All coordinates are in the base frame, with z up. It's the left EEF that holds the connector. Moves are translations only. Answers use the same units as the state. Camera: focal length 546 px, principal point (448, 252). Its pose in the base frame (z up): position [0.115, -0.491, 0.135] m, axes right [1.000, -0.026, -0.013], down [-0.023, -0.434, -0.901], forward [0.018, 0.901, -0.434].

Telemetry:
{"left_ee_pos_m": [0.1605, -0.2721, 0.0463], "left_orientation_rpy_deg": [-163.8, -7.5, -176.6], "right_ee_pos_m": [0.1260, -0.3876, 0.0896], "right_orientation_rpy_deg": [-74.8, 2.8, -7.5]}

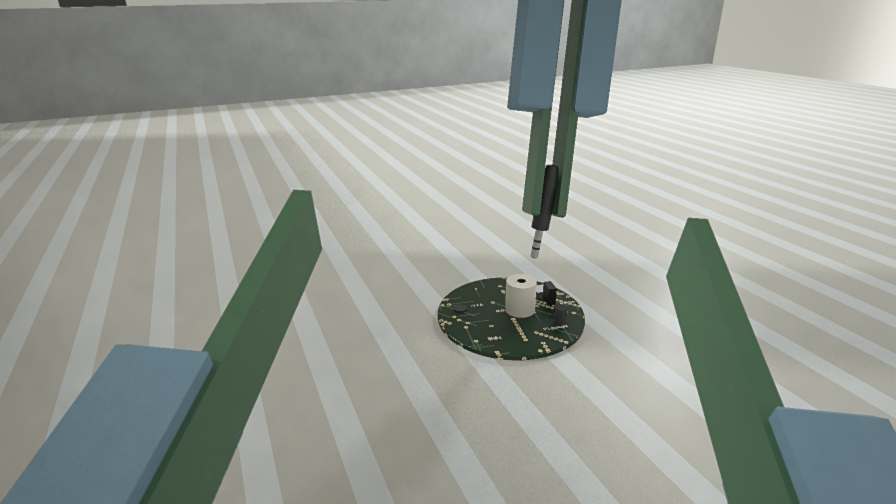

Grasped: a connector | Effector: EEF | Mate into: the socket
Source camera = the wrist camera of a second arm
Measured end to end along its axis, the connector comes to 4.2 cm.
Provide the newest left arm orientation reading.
[-163.8, -7.5, -176.6]
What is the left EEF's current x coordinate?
0.1605
